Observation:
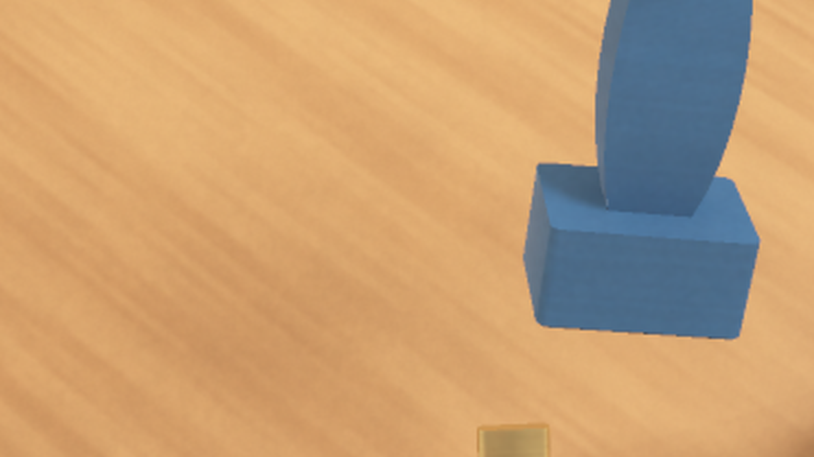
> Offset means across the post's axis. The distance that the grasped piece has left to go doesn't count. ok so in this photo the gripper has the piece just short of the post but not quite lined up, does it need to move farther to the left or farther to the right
farther to the left
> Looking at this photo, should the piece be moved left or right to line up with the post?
It should be moved left.
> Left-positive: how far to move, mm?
10 mm
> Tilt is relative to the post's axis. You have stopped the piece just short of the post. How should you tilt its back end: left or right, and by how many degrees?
Left, 9°
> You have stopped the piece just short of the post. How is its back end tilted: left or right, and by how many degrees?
Right, 9°
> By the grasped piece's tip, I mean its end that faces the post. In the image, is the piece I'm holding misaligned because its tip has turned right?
No
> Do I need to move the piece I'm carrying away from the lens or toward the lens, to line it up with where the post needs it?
I need to move it toward the lens.
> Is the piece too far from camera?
Yes
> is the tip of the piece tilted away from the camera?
yes
